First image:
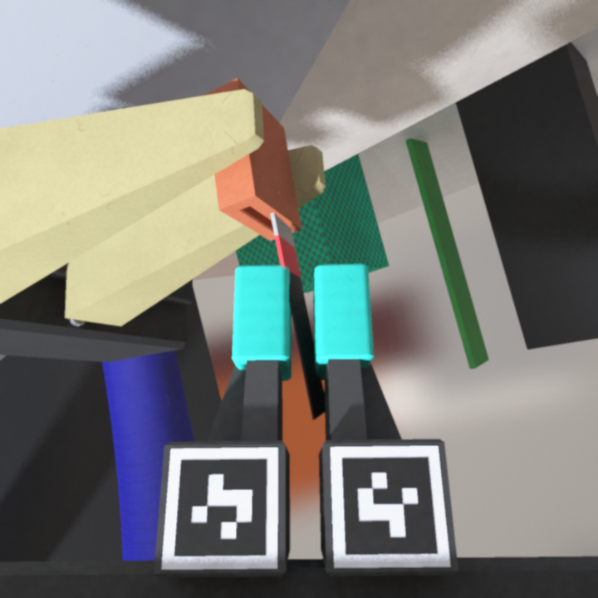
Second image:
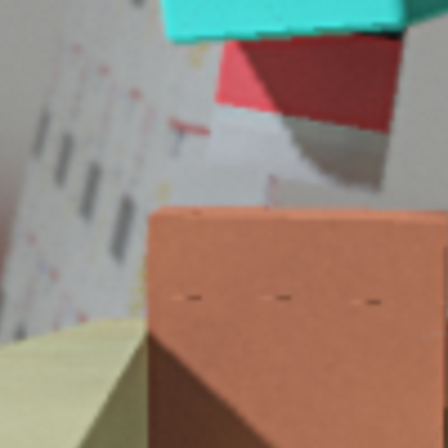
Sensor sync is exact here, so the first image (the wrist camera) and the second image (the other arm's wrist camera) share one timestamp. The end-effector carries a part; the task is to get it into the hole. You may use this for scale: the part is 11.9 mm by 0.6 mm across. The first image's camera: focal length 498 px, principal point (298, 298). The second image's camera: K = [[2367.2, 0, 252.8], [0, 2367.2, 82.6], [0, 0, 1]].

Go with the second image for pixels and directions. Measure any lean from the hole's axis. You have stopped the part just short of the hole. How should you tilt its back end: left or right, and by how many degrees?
Left, 8°
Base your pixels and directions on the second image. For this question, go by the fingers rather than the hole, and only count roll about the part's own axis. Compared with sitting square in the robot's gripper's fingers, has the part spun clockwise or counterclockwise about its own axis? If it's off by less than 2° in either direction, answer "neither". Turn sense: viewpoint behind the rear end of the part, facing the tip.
Counterclockwise
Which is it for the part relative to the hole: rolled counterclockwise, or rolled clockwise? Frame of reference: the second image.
Clockwise
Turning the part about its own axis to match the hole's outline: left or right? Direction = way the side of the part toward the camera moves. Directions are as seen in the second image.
Right
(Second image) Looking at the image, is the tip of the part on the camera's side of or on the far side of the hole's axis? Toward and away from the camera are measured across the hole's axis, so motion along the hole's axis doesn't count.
Far side
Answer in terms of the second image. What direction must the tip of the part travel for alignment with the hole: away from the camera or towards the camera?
Towards
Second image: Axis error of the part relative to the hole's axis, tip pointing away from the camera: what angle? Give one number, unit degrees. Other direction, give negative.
2
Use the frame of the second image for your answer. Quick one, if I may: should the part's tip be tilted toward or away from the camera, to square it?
Toward
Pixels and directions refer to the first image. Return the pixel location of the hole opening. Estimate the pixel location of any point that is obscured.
(263, 220)
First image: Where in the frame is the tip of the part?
(281, 221)
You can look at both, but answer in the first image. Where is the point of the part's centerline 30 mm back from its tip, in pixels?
(314, 385)
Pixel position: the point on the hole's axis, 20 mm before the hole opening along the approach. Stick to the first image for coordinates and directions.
(279, 323)
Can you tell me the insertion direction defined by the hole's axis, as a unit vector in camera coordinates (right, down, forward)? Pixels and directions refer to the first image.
[-0.16, -0.95, 0.27]
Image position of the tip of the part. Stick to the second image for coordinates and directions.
(292, 178)
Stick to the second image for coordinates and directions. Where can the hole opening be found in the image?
(301, 213)
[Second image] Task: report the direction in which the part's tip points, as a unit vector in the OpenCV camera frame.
[-0.15, 0.99, 0.07]
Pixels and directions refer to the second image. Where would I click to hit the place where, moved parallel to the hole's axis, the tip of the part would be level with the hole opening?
(292, 207)
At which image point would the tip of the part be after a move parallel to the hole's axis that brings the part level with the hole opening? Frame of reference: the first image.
(279, 212)
